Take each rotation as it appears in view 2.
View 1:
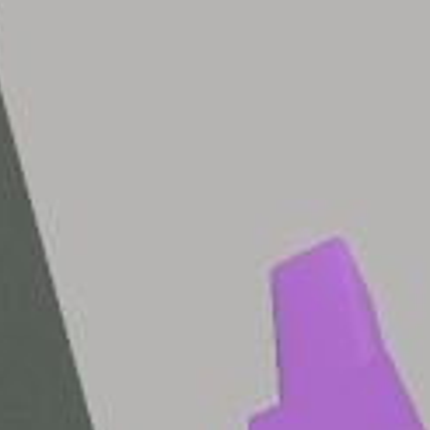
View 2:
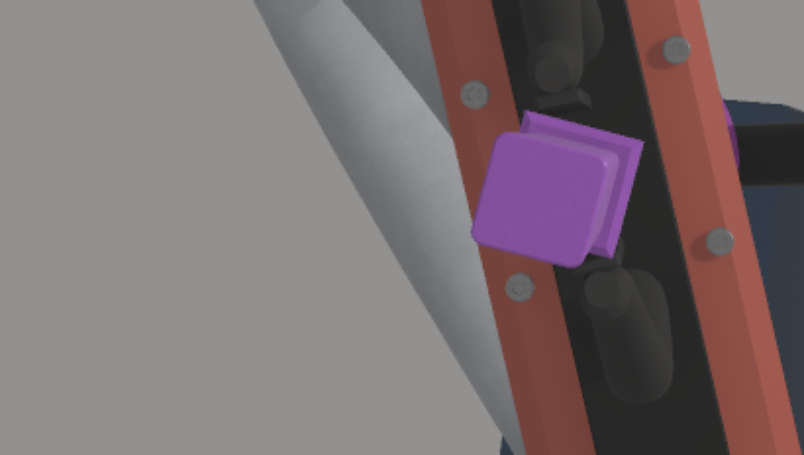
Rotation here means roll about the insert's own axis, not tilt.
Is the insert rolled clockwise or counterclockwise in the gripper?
clockwise
